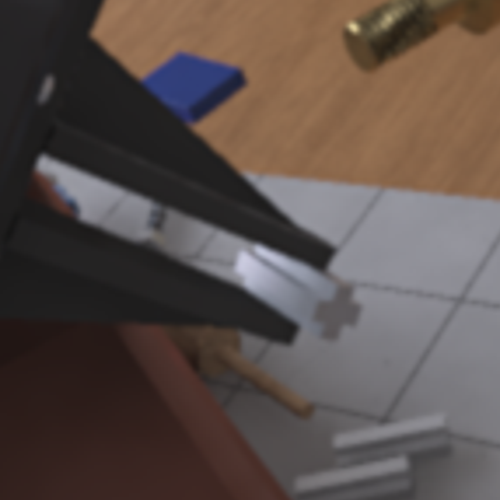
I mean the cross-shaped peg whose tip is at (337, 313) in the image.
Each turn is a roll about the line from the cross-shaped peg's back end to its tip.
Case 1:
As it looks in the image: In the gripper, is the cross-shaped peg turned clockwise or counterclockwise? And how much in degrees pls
counterclockwise, 10°
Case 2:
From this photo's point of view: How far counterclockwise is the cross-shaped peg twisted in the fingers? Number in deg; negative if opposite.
10
